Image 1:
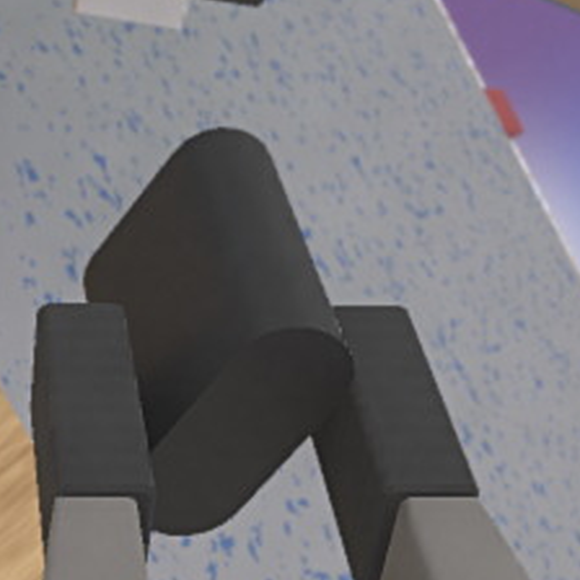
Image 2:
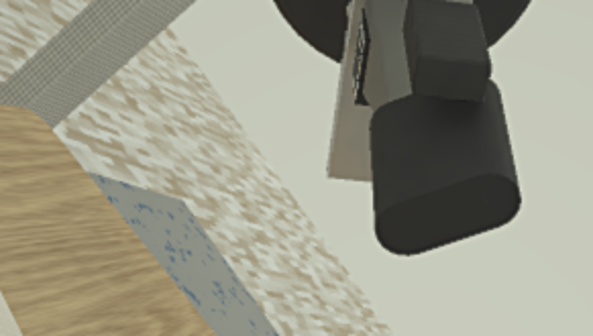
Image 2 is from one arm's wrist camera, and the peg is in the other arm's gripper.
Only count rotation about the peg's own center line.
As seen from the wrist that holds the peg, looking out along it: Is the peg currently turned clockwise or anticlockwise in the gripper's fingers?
clockwise
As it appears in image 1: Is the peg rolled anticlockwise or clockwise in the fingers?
clockwise
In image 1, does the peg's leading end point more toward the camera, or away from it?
away
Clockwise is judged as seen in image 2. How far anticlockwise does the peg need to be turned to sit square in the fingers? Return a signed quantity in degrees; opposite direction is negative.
-30
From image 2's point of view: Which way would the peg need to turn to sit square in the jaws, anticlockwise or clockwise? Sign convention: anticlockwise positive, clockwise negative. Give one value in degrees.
-30
